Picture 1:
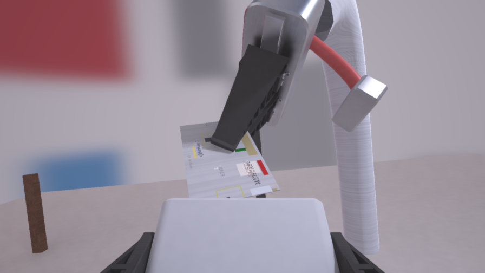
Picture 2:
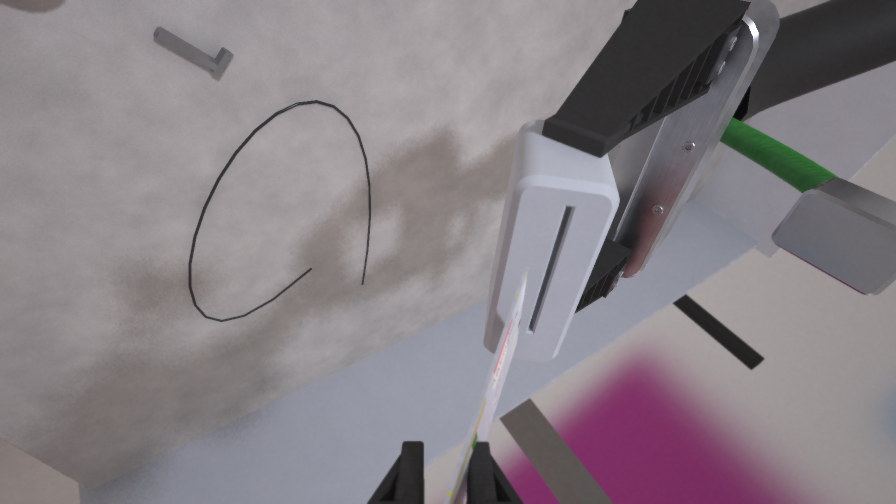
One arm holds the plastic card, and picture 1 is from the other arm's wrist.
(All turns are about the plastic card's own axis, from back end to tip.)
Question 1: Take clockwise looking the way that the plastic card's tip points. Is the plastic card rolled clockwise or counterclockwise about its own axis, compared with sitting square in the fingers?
Counterclockwise
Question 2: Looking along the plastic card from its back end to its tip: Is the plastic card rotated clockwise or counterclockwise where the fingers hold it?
Counterclockwise
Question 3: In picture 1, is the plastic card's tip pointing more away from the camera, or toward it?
Toward
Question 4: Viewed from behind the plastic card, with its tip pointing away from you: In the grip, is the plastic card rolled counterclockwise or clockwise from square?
Counterclockwise
